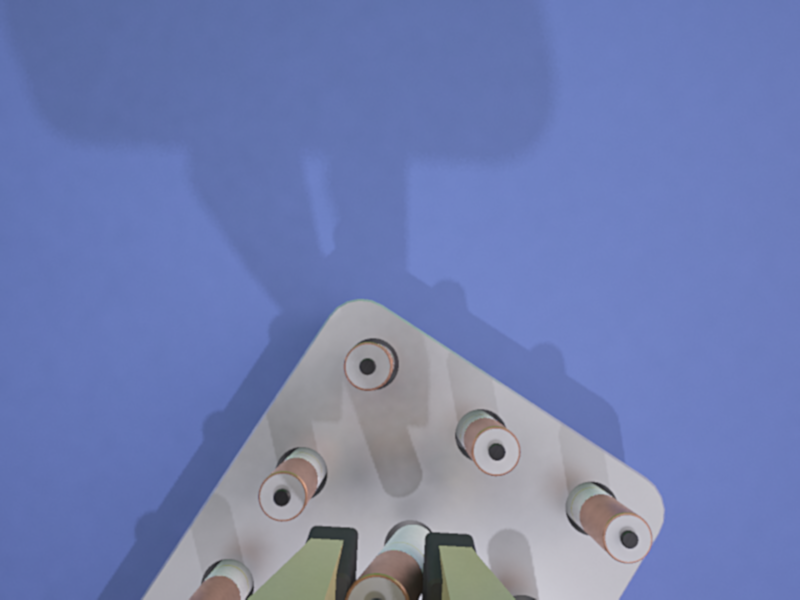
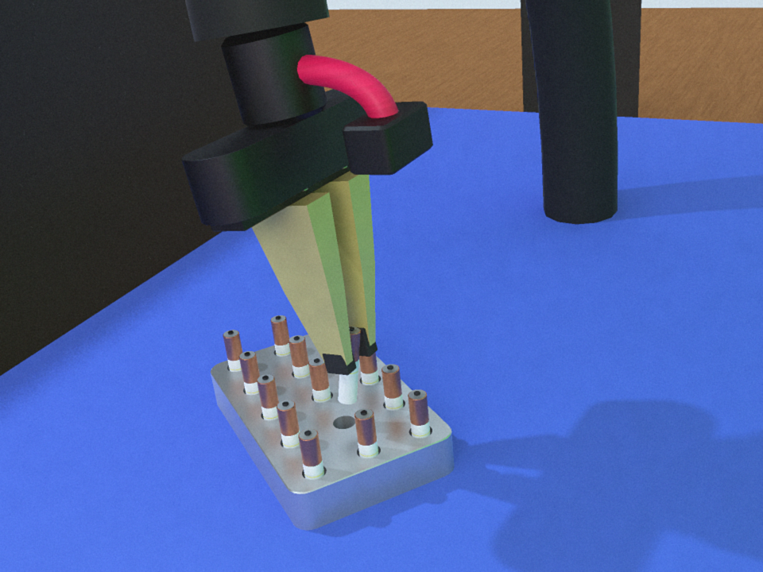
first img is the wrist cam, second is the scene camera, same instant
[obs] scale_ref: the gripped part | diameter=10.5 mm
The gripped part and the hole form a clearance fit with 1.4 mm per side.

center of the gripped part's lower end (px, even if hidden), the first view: (413, 549)
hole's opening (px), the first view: (410, 547)
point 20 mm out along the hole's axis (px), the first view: (411, 576)
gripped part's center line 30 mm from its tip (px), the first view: (391, 585)
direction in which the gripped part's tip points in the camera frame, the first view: [0.15, 0.18, 0.97]
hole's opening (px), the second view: (344, 422)
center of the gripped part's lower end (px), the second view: (347, 400)
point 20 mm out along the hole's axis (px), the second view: (340, 393)
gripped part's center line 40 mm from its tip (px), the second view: (350, 336)
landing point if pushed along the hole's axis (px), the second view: (350, 424)
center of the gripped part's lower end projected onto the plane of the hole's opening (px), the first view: (412, 527)
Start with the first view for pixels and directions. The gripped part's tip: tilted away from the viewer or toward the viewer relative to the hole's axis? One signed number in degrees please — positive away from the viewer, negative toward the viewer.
6
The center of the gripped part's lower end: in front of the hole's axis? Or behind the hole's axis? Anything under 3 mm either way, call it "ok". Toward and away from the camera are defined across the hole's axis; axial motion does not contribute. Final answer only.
in front
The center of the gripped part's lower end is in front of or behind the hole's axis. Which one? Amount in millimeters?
in front, 4.7 mm
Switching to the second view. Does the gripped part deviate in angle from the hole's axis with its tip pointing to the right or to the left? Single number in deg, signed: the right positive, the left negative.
-9
